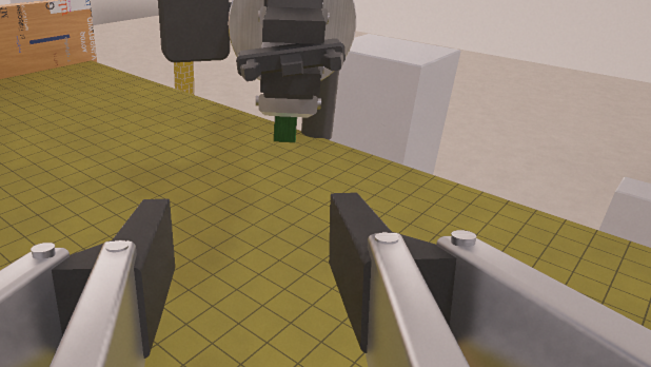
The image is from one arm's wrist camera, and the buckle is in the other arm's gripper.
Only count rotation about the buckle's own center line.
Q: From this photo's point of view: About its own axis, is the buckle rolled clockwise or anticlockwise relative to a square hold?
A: anticlockwise
